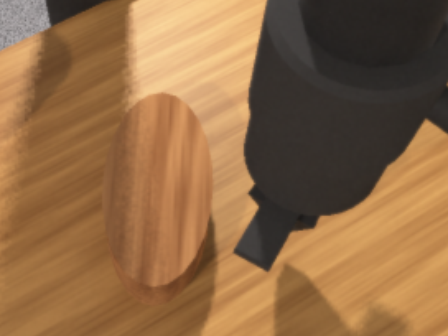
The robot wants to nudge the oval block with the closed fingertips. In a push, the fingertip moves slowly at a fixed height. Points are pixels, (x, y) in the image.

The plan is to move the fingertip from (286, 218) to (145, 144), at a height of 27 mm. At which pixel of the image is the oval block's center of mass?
(157, 196)

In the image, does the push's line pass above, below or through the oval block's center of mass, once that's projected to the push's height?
Above it

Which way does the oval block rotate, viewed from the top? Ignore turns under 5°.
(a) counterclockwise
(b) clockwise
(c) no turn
a
